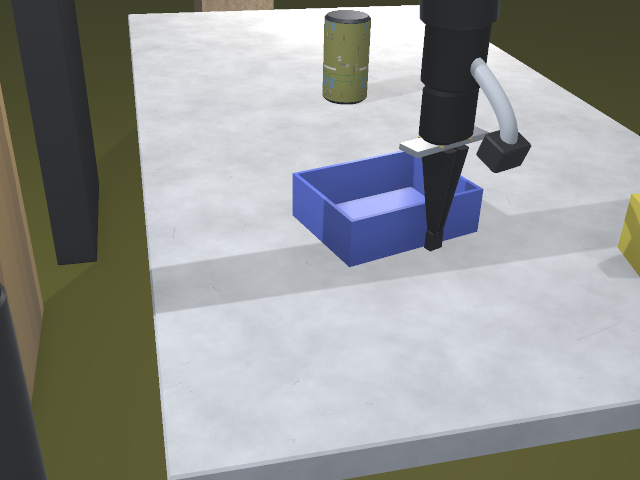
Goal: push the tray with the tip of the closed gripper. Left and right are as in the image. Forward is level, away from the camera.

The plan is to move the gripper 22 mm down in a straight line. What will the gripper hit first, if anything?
The table
